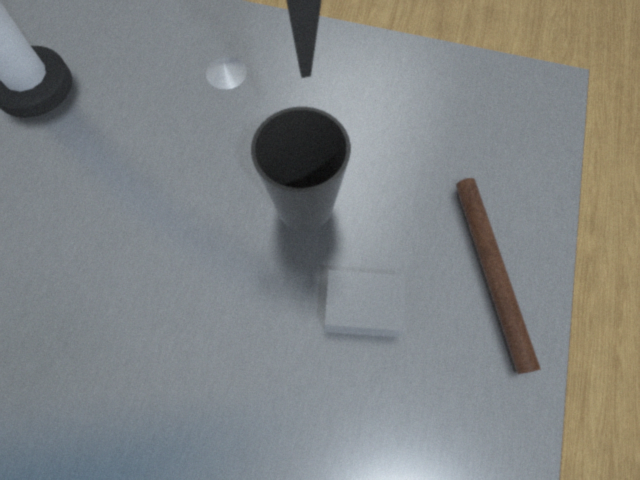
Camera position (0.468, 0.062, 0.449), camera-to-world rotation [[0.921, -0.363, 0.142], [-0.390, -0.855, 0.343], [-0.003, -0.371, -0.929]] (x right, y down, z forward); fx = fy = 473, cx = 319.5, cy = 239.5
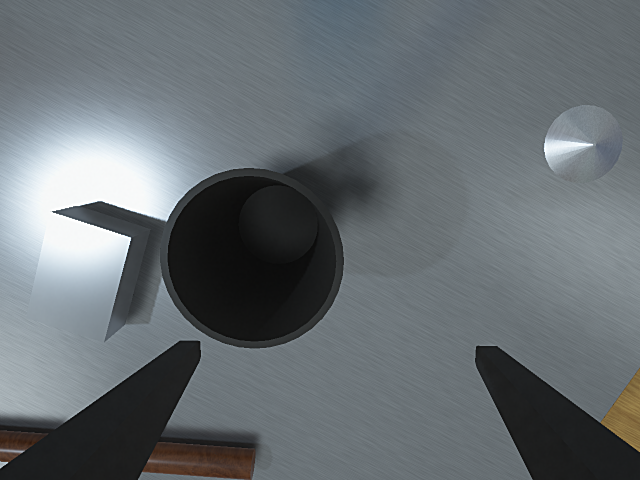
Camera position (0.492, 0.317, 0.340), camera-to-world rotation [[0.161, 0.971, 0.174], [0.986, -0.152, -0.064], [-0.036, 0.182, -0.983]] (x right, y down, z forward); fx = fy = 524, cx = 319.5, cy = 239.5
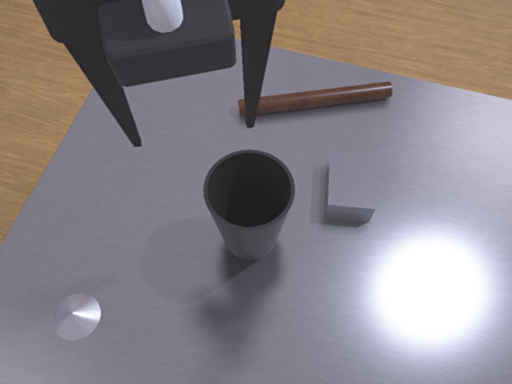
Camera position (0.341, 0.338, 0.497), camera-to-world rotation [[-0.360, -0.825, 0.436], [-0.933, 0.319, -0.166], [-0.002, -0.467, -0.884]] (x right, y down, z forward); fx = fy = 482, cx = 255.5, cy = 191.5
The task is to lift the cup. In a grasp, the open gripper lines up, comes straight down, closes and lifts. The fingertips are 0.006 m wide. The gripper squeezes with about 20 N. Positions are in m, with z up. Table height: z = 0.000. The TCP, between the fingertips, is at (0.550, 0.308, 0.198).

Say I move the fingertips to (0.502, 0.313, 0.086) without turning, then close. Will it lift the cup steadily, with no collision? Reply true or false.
false

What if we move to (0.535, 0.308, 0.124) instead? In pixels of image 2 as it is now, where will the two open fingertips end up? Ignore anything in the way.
(238, 248) and (426, 250)
